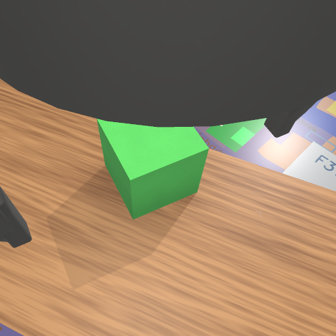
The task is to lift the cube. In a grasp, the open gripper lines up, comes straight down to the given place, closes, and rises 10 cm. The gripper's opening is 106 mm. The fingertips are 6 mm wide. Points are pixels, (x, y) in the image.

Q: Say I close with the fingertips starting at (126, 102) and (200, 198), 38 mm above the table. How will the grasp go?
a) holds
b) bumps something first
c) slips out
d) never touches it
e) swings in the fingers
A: a
